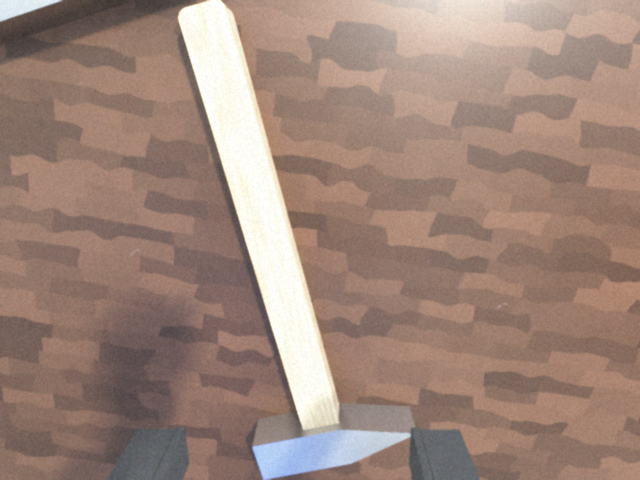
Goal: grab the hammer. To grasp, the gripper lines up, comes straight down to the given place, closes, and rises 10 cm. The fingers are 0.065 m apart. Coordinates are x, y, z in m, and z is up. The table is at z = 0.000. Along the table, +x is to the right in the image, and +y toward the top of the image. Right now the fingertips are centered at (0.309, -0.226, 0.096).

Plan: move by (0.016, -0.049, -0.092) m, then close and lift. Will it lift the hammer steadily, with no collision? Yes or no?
Yes

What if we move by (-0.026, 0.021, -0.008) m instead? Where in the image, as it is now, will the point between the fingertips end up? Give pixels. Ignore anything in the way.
(212, 365)

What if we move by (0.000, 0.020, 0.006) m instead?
(295, 397)

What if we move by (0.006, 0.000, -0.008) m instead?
(320, 427)

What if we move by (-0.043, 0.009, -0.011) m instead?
(162, 395)
